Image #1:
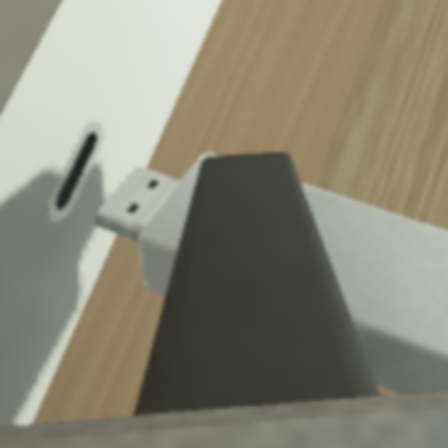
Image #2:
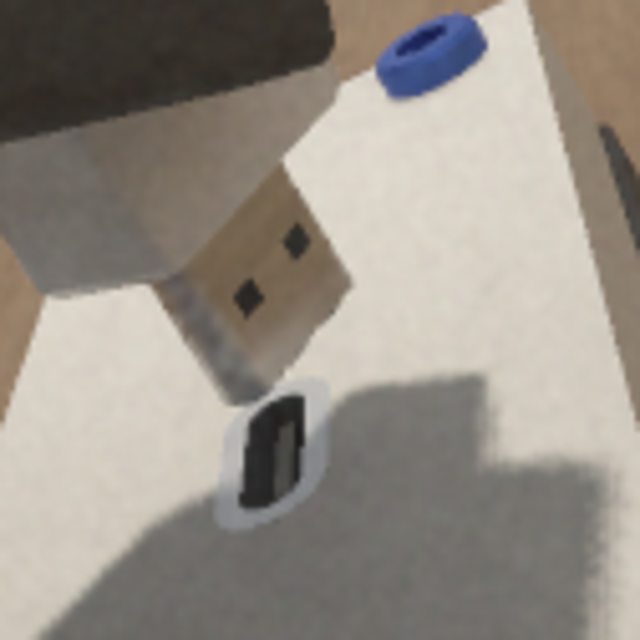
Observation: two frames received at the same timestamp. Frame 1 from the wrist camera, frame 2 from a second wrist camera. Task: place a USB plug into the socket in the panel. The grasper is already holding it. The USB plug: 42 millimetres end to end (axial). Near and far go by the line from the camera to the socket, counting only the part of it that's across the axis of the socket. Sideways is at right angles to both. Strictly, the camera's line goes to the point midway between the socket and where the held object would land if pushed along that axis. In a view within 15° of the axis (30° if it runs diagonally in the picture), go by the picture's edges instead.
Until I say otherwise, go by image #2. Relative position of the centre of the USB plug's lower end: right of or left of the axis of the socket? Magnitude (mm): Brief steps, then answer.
Tip at (292, 344), socket at (274, 450)
Gap along the axis ≈ 4.0 mm
Pushed straight in, it lands at (343, 426)
Its miss has a component of 71.4 px right
Scale that way ≈ 25.6 px/mm
Offset = 71.4 / 25.6 = 2.8 mm
Answer: Right, 2.8 mm
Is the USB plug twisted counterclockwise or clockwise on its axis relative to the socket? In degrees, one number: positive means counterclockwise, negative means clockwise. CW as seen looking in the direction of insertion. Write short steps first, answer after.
Across its tip, its midline runs from (238, 410) to (342, 282)
Matched to the socket, that would run from (288, 395) to (295, 298)
So it's rolled about 32° clockwise
Answer: -32
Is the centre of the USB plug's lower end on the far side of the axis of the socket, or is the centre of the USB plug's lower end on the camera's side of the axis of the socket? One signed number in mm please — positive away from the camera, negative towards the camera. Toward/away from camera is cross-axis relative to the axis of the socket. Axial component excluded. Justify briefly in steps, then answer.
Image #2: tip at (292, 344), socket at (274, 450)
Image #1: tip at (117, 195), socket at (76, 170)
Let g be the gap along the axis, d the offset away from image #2's camera, and s the offset to the right in image #2
s ≈ 2.8 mm
In image #2 it looks 3.0 mm out along the axis: 0.91 g + 0.41 d - 0.01 s = 3.0
In image #1 it looks 1.0 mm across the axis (down is positive): -0.99 d - 0.16 s = 1.0
Solving: g = 4.0 mm, d = -1.5 mm
Answer: -1.5
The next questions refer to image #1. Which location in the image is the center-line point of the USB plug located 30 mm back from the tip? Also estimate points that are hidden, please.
(390, 296)
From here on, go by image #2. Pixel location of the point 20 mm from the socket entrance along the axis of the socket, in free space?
(9, 28)
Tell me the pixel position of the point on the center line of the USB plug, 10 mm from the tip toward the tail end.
(159, 129)
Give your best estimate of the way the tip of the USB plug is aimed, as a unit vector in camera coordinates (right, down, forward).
[0.53, 0.83, 0.17]
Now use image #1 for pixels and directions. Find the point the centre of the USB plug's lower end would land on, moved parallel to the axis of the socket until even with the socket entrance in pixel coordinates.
(86, 183)
